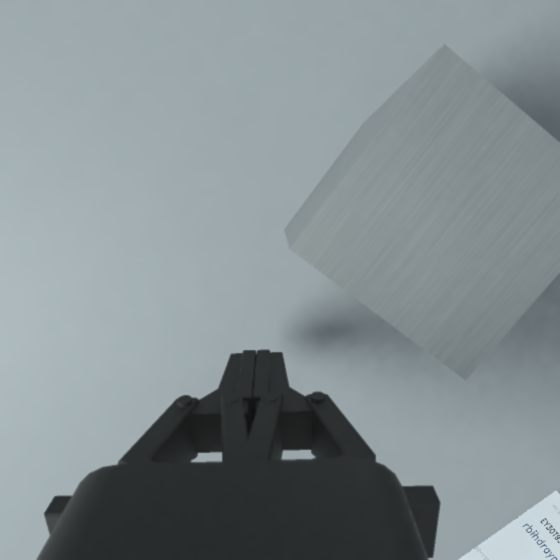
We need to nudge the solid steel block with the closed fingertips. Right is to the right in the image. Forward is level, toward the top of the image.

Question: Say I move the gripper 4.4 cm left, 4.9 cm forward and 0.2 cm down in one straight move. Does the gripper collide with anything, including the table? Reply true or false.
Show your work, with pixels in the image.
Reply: Path of the gripper's tip: (257, 369) to (143, 248)
Height above the table: 2.7 cm to 2.5 cm
Nothing is in the way.
Answer: false

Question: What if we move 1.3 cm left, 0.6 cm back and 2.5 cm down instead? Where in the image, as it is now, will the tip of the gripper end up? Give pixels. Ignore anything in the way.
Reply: (232, 361)

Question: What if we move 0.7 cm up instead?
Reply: (256, 375)
